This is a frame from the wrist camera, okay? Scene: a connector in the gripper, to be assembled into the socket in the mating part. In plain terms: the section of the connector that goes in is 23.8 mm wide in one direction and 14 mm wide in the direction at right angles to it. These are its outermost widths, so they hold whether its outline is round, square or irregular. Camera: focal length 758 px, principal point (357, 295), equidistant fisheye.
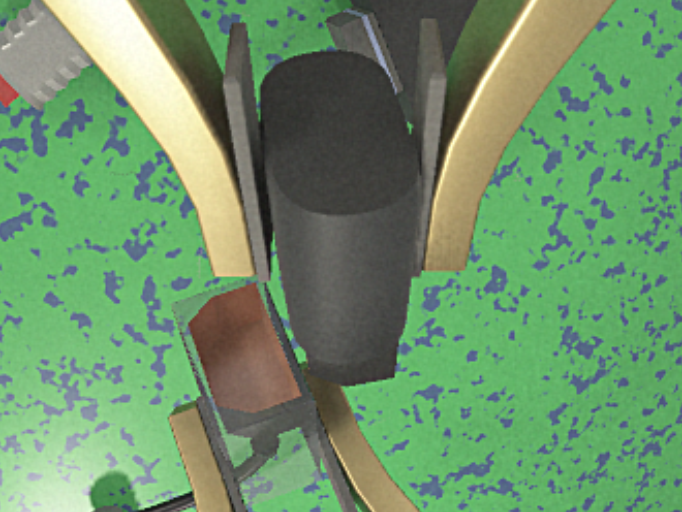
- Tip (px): (340, 326)
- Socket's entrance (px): (239, 350)
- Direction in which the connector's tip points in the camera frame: [-0.01, 0.53, 0.85]
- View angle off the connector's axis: 29 degrees
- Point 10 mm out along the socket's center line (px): (232, 324)
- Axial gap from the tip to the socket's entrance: 0.6 mm
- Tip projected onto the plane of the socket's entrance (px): (340, 327)
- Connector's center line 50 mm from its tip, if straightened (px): (341, 136)
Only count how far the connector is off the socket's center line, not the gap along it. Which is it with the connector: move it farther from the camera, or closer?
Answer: Move it closer to the camera, 1.8 mm.
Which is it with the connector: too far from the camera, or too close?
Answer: Too far from the camera, 1.8 mm.
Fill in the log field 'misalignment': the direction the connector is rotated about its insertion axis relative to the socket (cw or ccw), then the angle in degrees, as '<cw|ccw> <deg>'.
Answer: cw 10
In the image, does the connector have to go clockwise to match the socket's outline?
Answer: No.
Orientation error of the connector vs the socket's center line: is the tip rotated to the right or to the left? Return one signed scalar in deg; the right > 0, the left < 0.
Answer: 0
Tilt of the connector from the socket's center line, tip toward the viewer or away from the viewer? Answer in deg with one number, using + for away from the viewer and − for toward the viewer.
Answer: -2
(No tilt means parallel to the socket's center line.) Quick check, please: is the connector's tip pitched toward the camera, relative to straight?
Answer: Yes
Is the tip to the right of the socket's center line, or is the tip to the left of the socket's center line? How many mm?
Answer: Right, 18.2 mm
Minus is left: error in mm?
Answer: 18.2 mm
